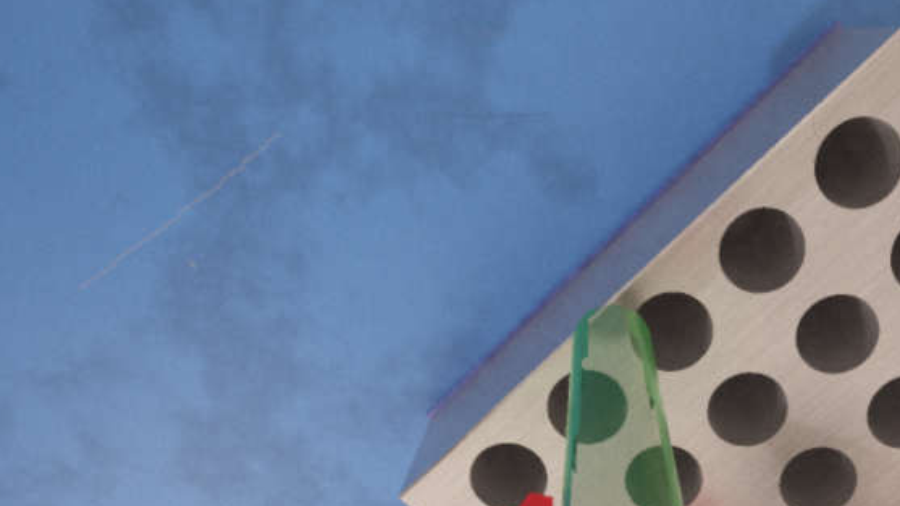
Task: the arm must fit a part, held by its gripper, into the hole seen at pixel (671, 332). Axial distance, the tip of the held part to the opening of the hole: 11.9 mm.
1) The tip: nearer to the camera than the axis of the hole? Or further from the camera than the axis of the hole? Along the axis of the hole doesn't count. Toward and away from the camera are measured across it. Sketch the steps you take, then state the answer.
Tip at (611, 341), hole at (671, 332)
Gap along the axis ≈ 11.9 mm
Pushed straight in, it lands at (610, 324)
Its miss has a component of 17.9 px nearer to the camera
Scale that way ≈ 4.13 px/mm
Offset = 17.9 / 4.13 = 4.3 mm
=> Nearer
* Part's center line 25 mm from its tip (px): (614, 382)
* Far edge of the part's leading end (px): (617, 373)
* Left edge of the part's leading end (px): (577, 347)
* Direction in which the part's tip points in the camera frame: [0.00, -0.39, 0.92]
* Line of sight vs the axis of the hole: 19°
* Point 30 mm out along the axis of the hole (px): (683, 378)
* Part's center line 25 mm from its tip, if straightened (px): (614, 382)
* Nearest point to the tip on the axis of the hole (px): (676, 349)
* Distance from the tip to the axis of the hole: 14.3 mm
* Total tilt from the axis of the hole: 0°
